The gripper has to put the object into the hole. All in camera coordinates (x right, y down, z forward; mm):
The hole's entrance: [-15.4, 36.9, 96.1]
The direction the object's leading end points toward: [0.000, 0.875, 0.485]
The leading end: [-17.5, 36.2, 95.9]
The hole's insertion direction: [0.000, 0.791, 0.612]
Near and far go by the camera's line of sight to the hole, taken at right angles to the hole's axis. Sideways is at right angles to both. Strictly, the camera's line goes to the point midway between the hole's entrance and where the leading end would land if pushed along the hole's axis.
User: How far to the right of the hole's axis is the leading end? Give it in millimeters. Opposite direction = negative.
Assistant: -2
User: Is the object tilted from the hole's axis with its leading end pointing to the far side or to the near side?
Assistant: Near side
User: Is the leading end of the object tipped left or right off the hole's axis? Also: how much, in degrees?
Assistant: 2.5° left
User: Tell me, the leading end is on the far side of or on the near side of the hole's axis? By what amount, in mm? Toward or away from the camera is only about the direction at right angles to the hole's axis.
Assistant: 1 mm to the far side
